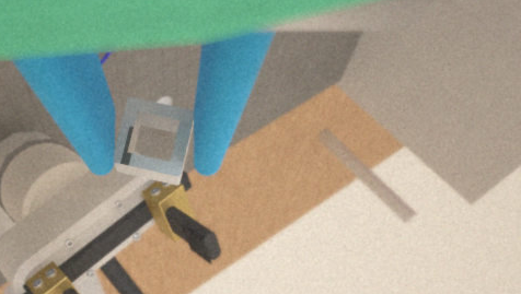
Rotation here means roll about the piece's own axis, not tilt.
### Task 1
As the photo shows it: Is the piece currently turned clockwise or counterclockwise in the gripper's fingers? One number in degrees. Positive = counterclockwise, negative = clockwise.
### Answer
-13
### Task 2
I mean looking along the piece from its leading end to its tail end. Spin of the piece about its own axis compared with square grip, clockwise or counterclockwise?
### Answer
Counterclockwise
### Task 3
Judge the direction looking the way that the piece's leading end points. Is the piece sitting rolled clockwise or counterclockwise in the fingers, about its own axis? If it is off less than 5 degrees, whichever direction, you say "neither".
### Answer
Clockwise
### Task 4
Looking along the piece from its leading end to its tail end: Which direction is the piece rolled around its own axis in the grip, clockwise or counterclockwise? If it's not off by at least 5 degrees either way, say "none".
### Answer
Counterclockwise
